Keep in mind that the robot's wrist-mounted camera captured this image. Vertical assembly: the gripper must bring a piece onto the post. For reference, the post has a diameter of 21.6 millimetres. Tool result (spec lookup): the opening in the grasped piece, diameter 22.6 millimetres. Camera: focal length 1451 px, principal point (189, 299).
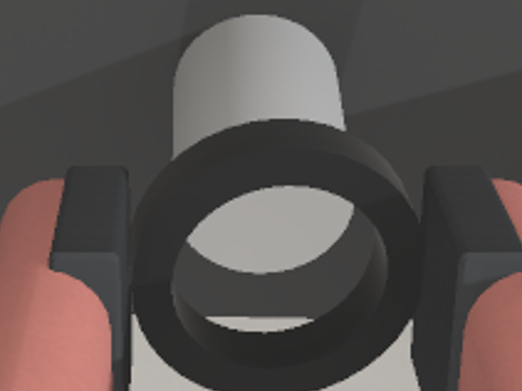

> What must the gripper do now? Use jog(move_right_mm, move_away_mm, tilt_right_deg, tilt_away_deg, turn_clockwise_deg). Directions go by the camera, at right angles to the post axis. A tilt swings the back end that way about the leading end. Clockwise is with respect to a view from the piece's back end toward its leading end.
jog(-0.4, 4.6, -6, 4, 0)

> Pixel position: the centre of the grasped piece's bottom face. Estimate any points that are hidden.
(270, 246)

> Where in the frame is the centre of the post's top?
(263, 200)

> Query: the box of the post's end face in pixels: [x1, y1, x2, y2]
[172, 122, 354, 272]

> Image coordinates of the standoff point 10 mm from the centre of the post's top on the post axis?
(266, 250)

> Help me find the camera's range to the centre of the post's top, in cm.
17.2 cm

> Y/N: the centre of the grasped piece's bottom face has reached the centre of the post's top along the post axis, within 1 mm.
no

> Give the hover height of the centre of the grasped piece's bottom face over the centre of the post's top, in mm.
15.4 mm

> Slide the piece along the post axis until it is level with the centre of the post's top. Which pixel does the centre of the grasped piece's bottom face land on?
(264, 167)

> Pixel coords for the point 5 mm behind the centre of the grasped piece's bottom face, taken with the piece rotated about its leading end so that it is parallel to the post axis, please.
(272, 274)
